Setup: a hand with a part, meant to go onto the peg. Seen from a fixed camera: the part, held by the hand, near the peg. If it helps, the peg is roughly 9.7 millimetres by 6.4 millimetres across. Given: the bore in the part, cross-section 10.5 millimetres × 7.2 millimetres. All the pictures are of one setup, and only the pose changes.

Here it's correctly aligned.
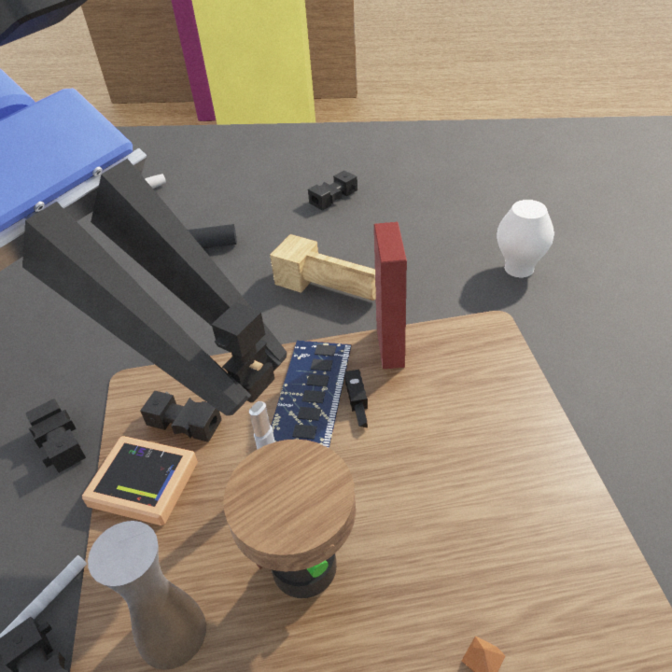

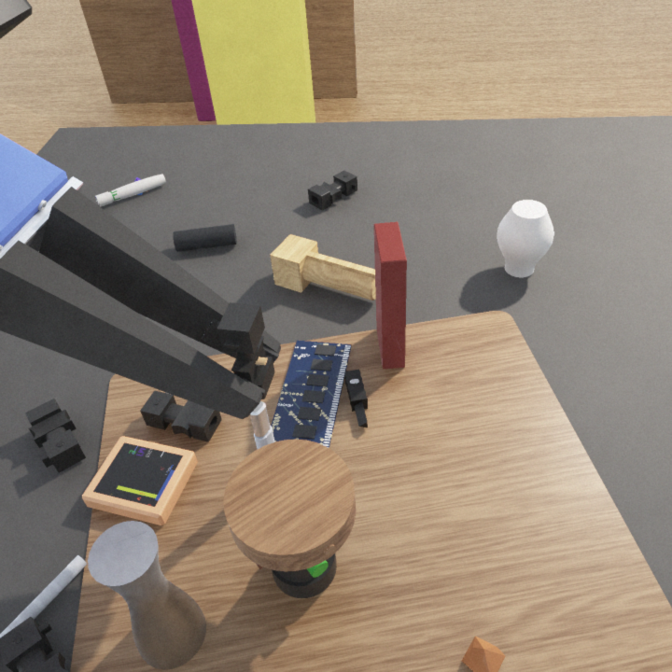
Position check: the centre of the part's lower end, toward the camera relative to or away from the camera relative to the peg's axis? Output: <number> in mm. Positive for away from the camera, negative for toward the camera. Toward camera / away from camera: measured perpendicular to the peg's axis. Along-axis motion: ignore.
-1.1
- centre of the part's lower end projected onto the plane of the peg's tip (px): (260, 407)

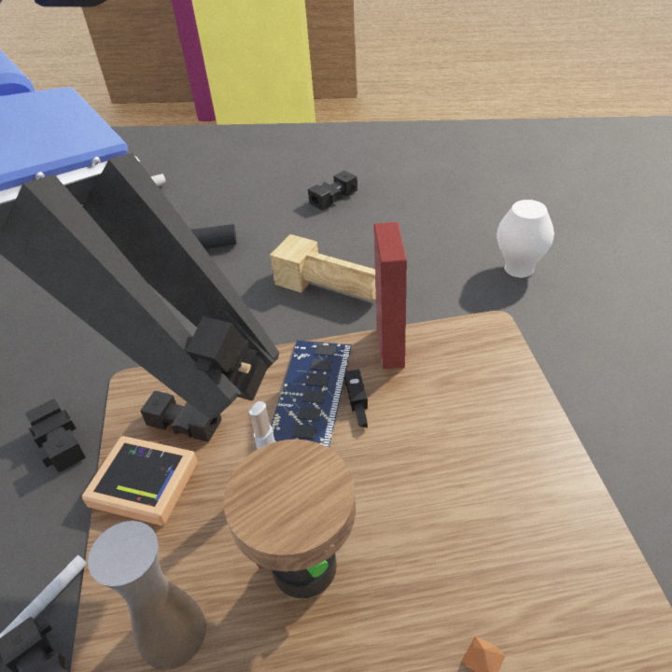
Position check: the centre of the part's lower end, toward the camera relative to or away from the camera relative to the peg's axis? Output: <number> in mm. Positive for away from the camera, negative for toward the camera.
-3.0
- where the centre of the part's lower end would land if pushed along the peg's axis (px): (254, 412)

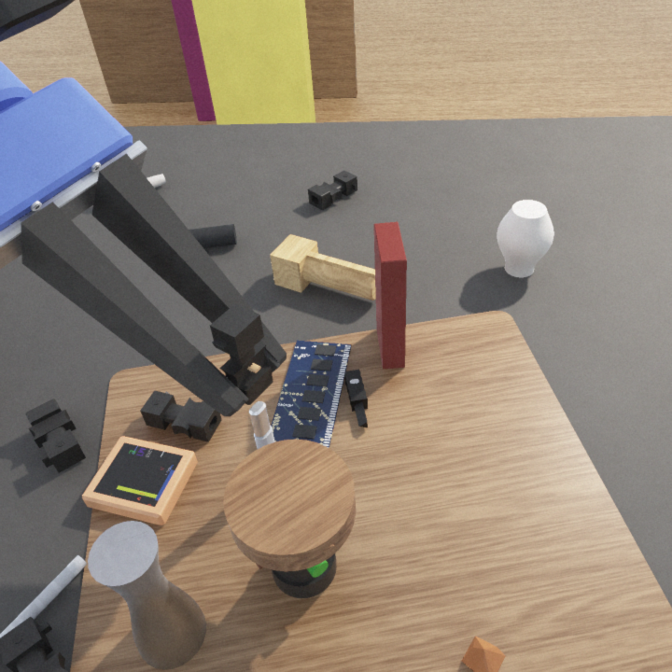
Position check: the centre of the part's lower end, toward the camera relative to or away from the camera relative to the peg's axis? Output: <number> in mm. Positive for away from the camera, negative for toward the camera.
-1.2
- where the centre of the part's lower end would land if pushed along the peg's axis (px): (255, 409)

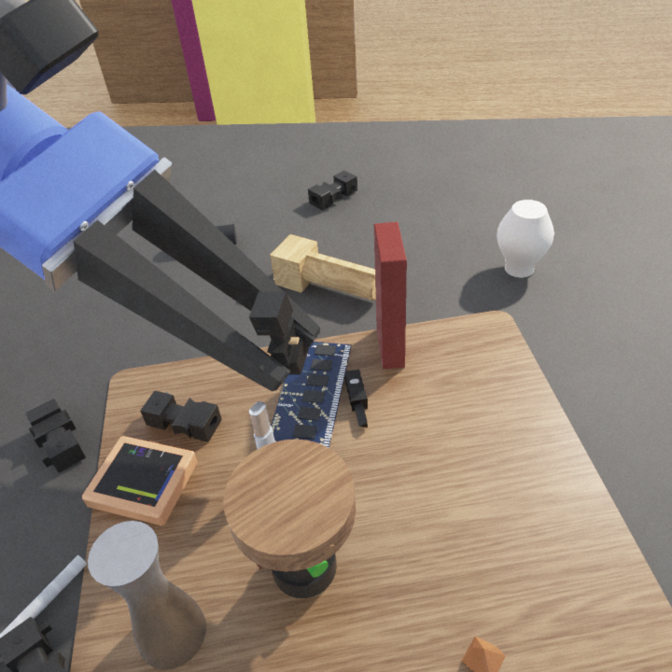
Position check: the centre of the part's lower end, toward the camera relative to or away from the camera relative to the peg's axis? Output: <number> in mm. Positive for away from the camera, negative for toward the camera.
25.3
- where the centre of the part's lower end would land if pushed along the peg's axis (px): (292, 363)

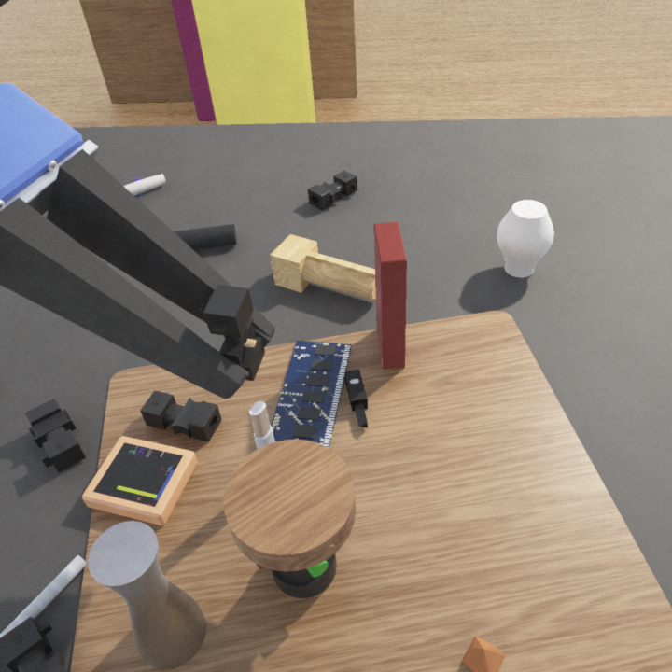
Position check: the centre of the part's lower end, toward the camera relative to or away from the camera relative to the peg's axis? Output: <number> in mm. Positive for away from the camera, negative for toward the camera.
4.9
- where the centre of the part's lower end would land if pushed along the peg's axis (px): (253, 400)

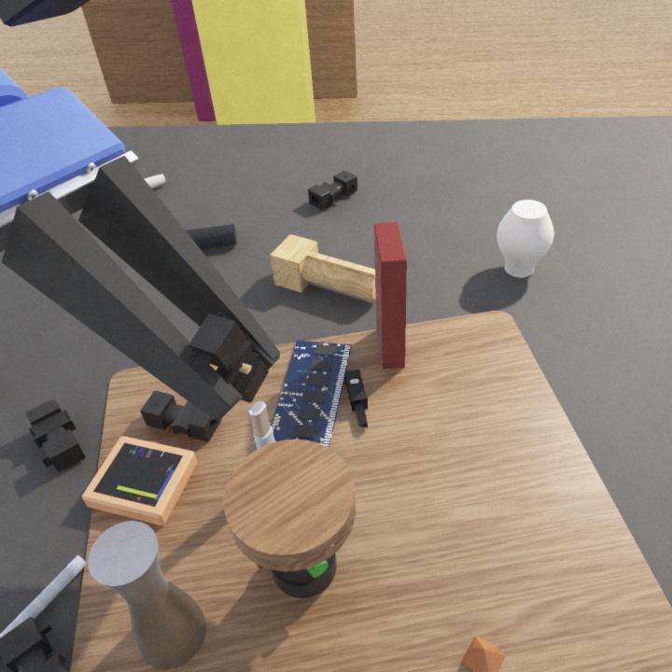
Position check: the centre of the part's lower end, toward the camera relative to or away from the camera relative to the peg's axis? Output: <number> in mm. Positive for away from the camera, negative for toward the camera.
-0.4
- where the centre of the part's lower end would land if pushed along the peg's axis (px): (253, 408)
